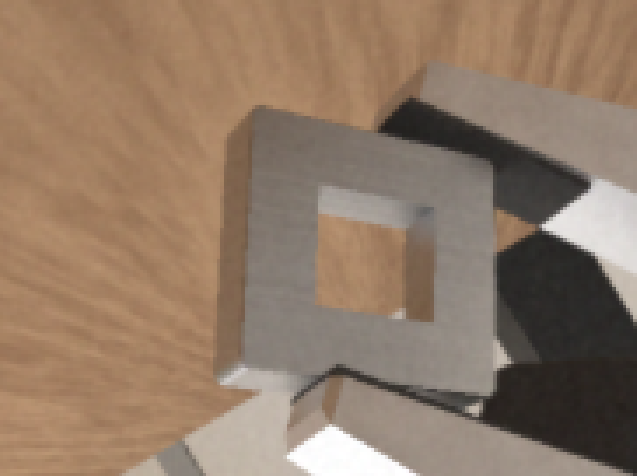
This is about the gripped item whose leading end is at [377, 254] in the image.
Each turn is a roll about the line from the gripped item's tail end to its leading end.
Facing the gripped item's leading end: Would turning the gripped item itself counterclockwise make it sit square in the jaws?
no
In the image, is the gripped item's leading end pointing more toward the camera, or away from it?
toward
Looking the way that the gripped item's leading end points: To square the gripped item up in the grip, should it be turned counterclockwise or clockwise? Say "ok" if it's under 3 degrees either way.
counterclockwise
